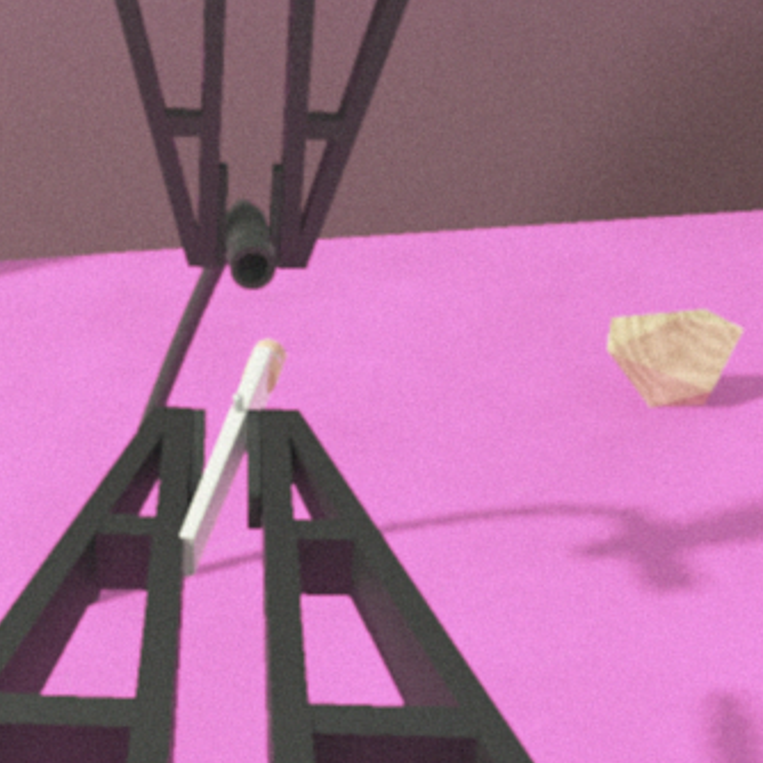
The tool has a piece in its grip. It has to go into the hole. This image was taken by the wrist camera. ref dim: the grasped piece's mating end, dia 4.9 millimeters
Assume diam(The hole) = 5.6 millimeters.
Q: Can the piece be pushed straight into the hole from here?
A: Not yet. Tilt the piece's tail end 14° to the right and 3° away from the viewer, pivoting on its leading end. Shift the piece 2.8 mm toward the viewer. Then guide it straight in.
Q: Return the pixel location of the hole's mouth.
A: x=252, y=268
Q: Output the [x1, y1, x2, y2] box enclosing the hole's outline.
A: [236, 253, 269, 283]
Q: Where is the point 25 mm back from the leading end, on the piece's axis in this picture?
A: x=236, y=434
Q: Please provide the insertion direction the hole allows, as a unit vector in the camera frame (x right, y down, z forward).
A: [-0.01, -0.33, 0.94]
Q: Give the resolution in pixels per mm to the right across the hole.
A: 5.9
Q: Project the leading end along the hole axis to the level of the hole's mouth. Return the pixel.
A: x=257, y=283
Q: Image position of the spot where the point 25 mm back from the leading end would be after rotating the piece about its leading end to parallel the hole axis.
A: x=285, y=438
